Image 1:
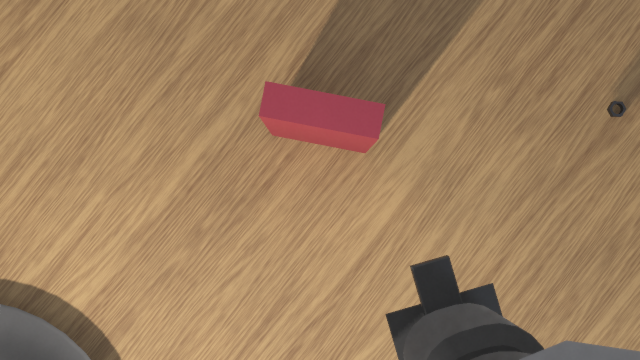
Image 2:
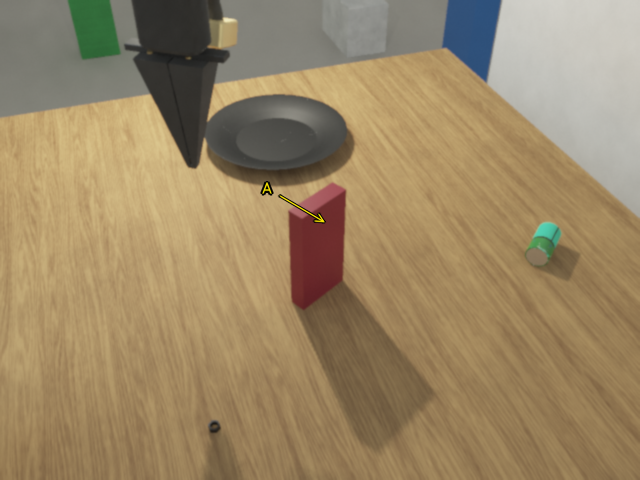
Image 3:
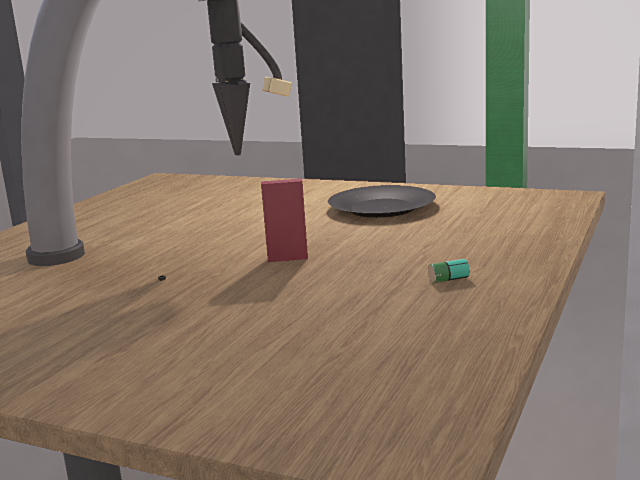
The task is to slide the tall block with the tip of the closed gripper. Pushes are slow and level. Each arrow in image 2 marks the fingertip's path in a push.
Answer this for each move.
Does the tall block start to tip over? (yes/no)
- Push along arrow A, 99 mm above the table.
yes
